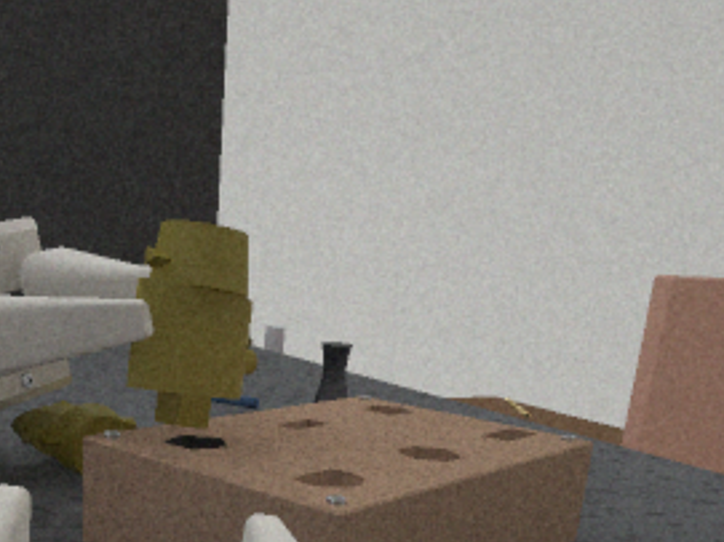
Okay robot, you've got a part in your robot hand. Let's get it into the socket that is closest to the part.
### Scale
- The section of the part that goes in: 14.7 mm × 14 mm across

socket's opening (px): [197, 442]
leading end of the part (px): [182, 425]
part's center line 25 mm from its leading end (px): [193, 331]
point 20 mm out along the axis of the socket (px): [200, 367]
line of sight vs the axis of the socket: 77°
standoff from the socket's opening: 4 mm
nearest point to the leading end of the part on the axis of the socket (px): [197, 428]
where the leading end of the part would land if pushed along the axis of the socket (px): [181, 438]
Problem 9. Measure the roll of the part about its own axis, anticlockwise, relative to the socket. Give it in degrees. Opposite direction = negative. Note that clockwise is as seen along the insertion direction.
0
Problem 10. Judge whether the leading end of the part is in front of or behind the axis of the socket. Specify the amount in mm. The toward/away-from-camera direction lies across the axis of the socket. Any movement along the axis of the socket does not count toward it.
Unclear from this view: probably between 3 mm in front and 11 mm behind. A closer look or another angle would help.
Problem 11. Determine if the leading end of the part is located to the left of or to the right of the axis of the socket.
left
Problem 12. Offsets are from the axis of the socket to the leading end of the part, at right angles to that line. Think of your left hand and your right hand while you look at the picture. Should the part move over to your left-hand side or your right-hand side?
It should move over to the right-hand side.
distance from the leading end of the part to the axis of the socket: 5 mm
